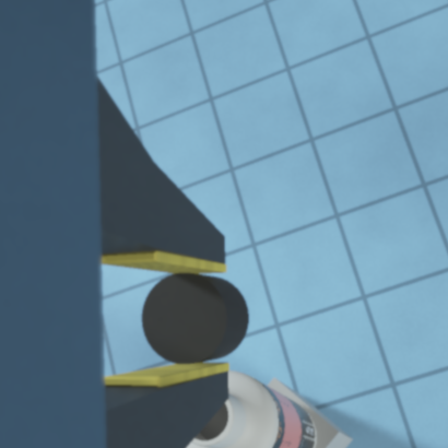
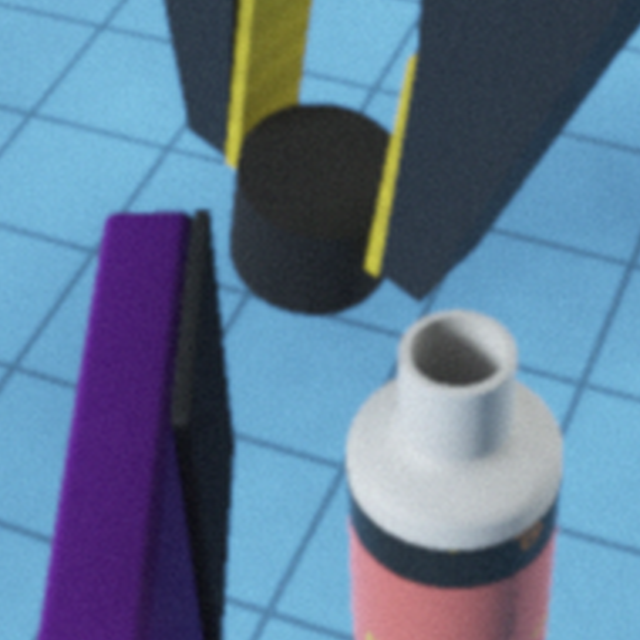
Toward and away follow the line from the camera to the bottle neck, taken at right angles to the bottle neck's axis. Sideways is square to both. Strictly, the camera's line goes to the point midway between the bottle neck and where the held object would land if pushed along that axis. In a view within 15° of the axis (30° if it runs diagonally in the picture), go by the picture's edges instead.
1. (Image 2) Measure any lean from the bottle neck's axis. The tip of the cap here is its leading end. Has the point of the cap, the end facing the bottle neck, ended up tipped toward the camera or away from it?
Away from it
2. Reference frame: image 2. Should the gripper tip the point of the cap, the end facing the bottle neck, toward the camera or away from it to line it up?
Toward the camera
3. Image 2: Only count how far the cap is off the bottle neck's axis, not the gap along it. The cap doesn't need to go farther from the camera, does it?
No, it doesn't.
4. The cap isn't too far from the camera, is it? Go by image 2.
Yes, it is.
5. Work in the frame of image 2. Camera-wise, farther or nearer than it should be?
Farther
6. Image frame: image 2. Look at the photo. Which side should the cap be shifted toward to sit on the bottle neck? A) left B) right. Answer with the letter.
B
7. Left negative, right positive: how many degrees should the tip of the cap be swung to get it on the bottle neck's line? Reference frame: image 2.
8°
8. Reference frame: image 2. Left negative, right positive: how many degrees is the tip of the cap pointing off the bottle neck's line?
-8°
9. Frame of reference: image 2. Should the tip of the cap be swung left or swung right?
It should be swung right.
